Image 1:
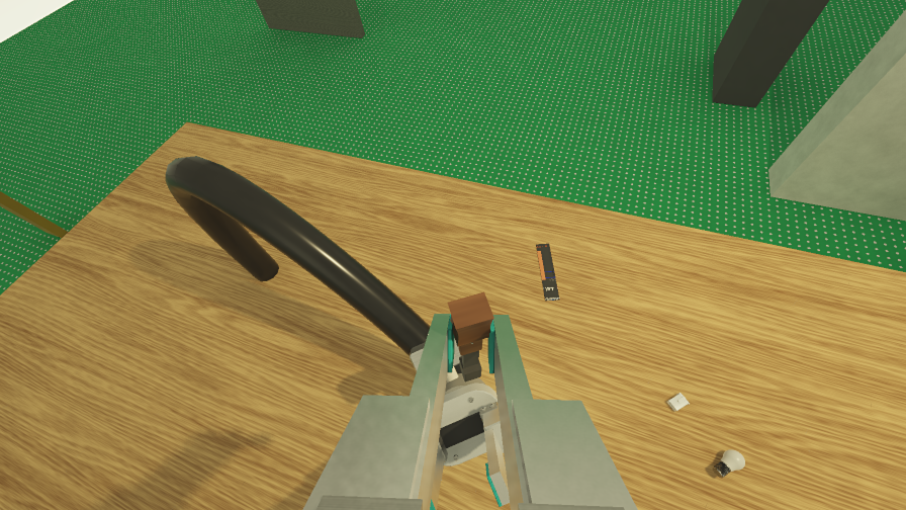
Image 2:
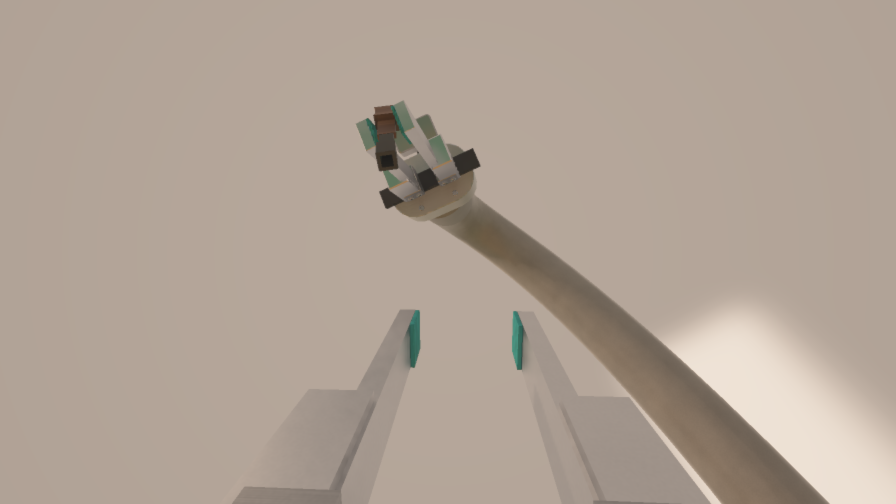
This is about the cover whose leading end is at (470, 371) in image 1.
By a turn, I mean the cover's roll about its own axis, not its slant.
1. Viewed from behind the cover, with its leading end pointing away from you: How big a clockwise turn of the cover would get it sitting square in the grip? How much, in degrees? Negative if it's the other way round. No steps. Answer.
+18
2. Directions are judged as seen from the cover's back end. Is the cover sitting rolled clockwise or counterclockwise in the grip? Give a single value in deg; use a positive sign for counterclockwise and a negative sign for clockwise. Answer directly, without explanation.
+18
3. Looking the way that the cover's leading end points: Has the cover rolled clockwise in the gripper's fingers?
no
